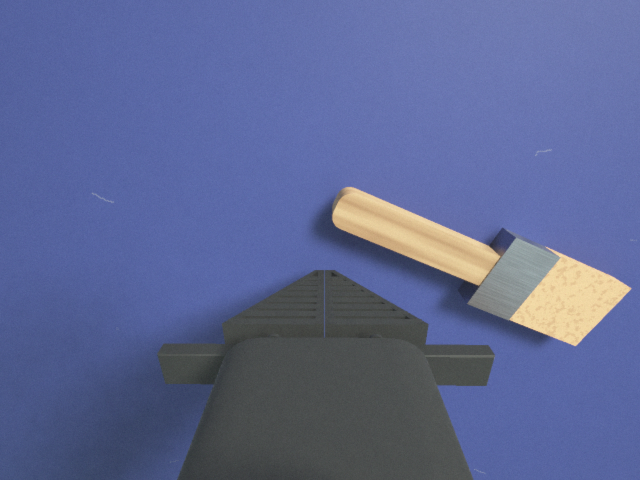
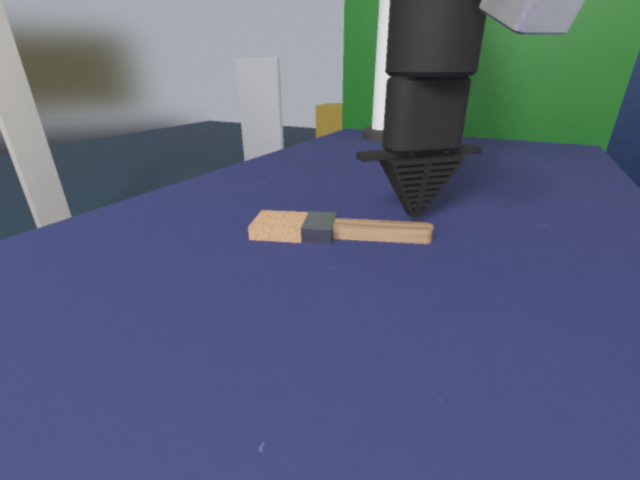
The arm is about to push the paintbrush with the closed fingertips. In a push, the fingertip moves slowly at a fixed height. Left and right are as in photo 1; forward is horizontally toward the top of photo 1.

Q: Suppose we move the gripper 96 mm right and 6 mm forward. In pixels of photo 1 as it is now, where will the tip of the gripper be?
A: [513, 270]

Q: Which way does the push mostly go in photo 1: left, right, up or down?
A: right

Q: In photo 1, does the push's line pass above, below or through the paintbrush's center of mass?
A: Through it

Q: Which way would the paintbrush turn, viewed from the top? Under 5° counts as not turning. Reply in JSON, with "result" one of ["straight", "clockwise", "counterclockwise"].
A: {"result": "straight"}

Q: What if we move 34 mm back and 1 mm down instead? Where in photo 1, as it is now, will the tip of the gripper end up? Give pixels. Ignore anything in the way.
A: [324, 329]

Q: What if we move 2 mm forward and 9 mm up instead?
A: [325, 285]
